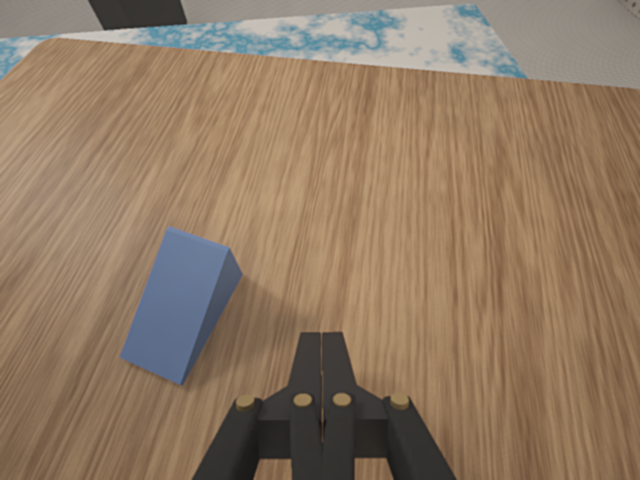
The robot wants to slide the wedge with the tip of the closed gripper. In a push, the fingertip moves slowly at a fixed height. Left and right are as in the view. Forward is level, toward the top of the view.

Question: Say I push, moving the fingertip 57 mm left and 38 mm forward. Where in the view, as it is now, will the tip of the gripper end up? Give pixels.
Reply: (195, 259)

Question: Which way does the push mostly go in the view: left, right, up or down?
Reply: left

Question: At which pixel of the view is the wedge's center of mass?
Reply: (188, 292)

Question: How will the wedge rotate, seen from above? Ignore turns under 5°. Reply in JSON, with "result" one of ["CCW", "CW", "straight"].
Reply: {"result": "CCW"}

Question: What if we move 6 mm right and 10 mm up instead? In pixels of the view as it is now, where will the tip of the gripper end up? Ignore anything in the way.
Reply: (338, 339)
